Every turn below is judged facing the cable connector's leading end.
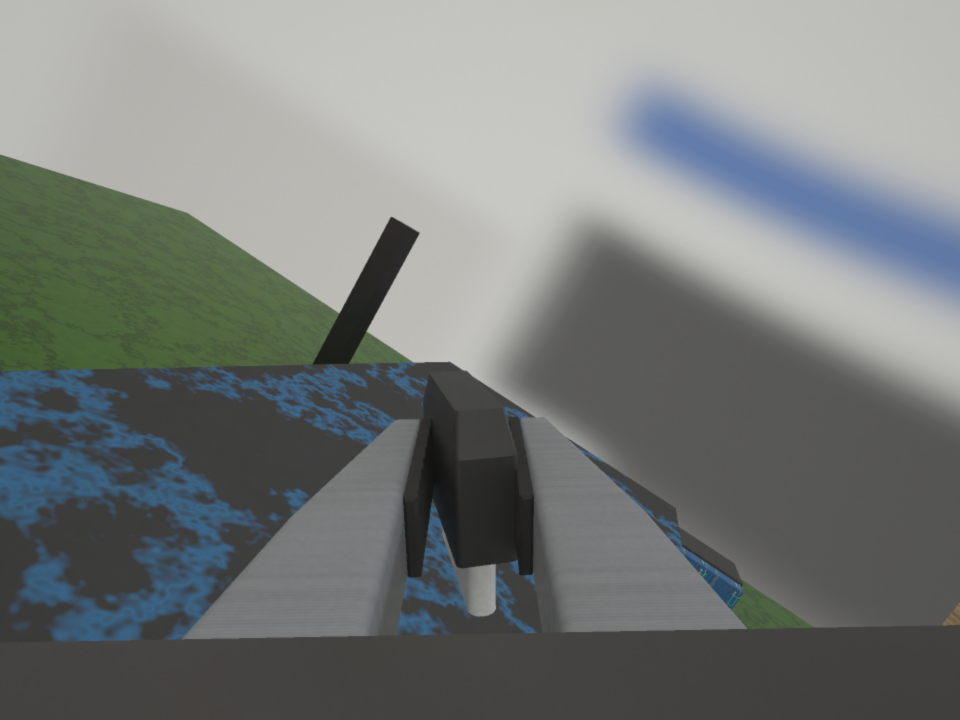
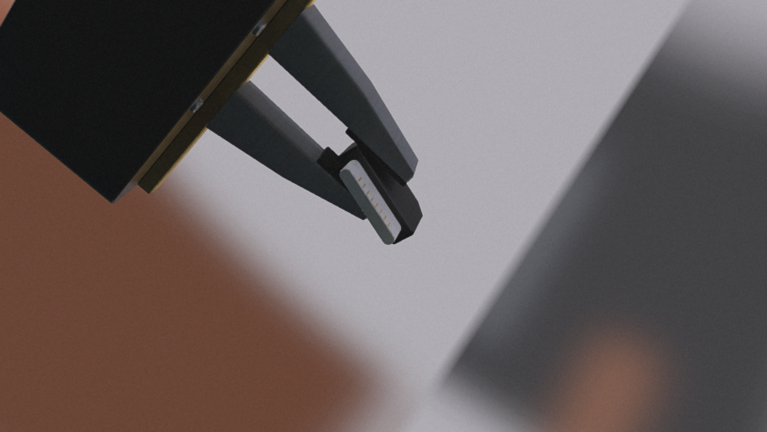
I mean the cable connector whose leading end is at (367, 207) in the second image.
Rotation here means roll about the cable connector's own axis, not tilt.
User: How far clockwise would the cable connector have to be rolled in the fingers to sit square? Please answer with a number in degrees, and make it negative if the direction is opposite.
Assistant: -12
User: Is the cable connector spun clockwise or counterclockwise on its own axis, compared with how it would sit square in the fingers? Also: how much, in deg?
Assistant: clockwise, 12°
